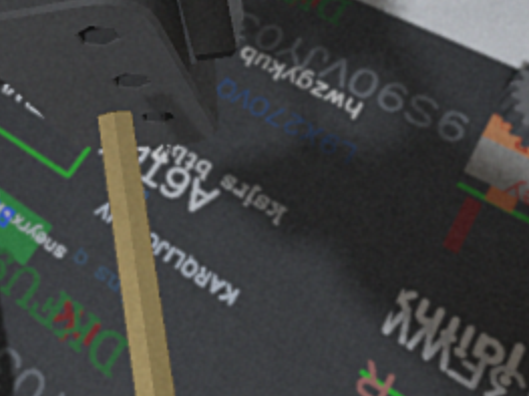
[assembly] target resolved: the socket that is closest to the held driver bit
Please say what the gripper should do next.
Tilt the held driver bit's tail end 9 degrees left and 9 degrees closer to the camera, pivoting on its leading end. Roll it 13 degrees counterclockwise, as seen from its tail end. Shift the held driver bit 2.0 mm left. Then push it straight in.

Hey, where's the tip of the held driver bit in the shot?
(114, 114)

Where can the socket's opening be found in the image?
(97, 37)

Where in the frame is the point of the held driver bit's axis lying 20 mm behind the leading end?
(144, 320)

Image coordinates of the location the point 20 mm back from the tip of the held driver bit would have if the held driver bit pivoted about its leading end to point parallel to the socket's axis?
(110, 319)

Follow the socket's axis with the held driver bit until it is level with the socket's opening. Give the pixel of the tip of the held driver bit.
(116, 38)
